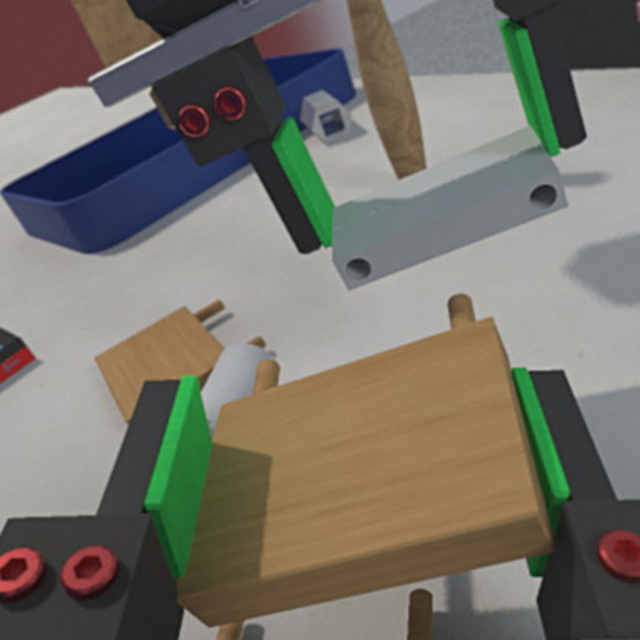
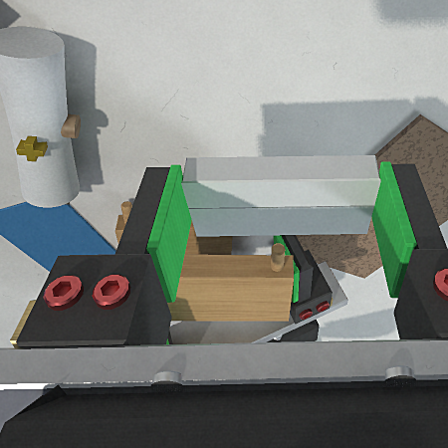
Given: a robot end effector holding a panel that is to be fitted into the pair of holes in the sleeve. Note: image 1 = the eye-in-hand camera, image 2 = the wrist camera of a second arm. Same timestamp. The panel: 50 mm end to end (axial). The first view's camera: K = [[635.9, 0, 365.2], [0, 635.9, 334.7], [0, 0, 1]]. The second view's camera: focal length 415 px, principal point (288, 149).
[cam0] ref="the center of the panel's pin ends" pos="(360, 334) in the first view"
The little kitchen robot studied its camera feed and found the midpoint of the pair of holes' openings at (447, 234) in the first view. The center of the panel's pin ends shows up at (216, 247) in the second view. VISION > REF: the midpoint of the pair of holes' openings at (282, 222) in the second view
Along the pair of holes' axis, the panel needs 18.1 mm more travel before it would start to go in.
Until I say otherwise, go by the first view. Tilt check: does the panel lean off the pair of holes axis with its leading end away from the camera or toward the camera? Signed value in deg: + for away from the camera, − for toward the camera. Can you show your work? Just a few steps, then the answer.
Leading end at (360, 334)
30 mm back along its center line: (357, 459)
If it were straight, that would be at (365, 456)
The difference has a component of 1.6 px away from the camera
At about 4.36 px/mm, that's 1.6 / 4.36 = 0.4 mm
Its back end leans asin(0.4 / 30) = 1° that way, so its leading end points toward the camera
=> -1
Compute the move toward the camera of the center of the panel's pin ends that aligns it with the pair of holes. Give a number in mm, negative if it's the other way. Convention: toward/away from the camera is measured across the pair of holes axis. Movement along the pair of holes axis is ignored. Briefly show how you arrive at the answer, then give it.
The first view: leading end at (360, 334), pair of holes at (447, 234)
The second view: leading end at (216, 247), pair of holes at (282, 222)
Let g be the gap along the axis, d the offset away from the first view's camera, and s the offset to the right in the first view
s ≈ -19.7 mm
In the first view it looks 13.6 mm out along the axis: 0.51 g + 0.85 d + 0.13 s = 13.6
In the second view it looks 7.7 mm out along the axis: 0.55 g - 0.81 d - 0.21 s = 7.7
Solving: g = 18.3 mm, d = 8.0 mm
=> 8.0
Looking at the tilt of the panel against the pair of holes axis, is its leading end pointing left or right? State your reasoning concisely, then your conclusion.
Leading end at (360, 334)
30 mm back along its center line: (357, 459)
If it were straight, that would be at (365, 456)
The difference has a component of 8.2 px left
At about 6.48 px/mm, that's 8.2 / 6.48 = 1.3 mm
Its back end leans asin(1.3 / 30) = 2° that way, so its leading end points right
=> right
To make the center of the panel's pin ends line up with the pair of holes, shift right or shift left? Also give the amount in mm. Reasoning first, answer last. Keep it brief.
Leading end at (360, 334), pair of holes at (447, 234)
Gap along the axis ≈ 18.1 mm
Pushed straight in, it lands at (357, 281)
Its miss has a component of 95.5 px left
Scale that way ≈ 4.84 px/mm
Offset = 95.5 / 4.84 = 19.7 mm
=> right, 19.7 mm
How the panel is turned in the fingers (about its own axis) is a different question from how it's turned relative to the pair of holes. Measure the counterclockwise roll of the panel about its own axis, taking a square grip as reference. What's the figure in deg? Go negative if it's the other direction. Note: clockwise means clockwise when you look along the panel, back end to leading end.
23
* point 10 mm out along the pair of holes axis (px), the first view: (454, 260)
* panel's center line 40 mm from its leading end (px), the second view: (224, 300)
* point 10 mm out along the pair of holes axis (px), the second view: (282, 241)
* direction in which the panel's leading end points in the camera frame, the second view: [0.05, -0.69, -0.72]
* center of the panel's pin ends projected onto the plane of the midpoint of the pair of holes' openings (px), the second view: (209, 215)
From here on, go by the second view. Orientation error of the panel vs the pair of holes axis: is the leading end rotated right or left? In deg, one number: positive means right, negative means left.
2
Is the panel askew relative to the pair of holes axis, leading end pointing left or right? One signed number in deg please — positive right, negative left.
2
